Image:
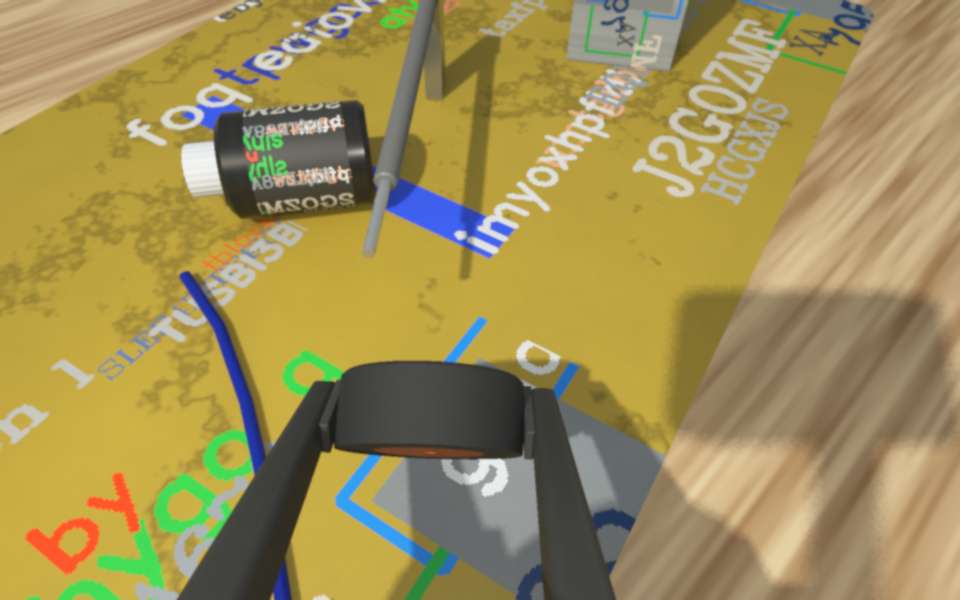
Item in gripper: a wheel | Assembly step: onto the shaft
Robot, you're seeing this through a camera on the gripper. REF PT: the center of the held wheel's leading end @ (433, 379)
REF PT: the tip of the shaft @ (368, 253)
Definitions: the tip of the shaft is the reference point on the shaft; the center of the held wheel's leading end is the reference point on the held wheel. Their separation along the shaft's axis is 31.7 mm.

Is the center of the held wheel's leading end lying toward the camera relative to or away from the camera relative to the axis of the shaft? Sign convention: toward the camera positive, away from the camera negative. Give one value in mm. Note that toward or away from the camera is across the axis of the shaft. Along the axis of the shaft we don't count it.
-1.5
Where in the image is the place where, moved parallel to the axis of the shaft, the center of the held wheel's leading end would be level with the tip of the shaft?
(446, 272)
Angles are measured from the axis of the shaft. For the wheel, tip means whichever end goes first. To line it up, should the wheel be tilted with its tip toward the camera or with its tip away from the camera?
Tilt it 21° with its tip away from the camera.
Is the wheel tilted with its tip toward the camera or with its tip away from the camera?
It's tilted 21° with its tip toward the camera.
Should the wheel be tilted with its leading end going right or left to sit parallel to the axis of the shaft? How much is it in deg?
Right, 6 degrees
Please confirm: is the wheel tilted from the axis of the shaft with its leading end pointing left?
Yes
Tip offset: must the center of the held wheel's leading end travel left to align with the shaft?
Yes
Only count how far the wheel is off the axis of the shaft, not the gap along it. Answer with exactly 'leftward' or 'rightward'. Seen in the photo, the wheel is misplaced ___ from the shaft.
rightward
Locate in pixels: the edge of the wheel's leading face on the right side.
(521, 384)
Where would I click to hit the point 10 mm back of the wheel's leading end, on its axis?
(430, 425)
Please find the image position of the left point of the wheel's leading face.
(341, 373)
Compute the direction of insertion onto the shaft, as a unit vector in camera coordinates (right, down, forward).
[0.06, -0.77, 0.63]
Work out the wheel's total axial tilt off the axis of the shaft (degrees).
22 degrees
